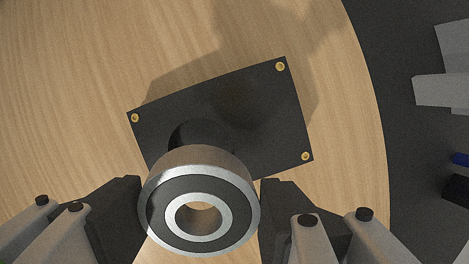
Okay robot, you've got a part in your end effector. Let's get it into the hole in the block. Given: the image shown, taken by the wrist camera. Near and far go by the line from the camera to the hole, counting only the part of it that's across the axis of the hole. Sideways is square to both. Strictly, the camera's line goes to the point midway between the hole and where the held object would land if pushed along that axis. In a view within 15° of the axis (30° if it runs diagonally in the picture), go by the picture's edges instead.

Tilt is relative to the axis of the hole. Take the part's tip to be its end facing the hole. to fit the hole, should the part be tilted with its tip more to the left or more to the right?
right
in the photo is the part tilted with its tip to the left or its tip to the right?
left
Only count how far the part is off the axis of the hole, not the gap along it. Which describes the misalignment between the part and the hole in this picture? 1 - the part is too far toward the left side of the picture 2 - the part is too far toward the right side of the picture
2
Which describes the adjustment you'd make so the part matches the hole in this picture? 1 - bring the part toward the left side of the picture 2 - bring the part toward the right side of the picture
1
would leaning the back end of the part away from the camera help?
no
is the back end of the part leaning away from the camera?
yes
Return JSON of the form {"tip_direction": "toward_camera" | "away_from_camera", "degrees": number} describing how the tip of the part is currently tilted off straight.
{"tip_direction": "toward_camera", "degrees": 5}
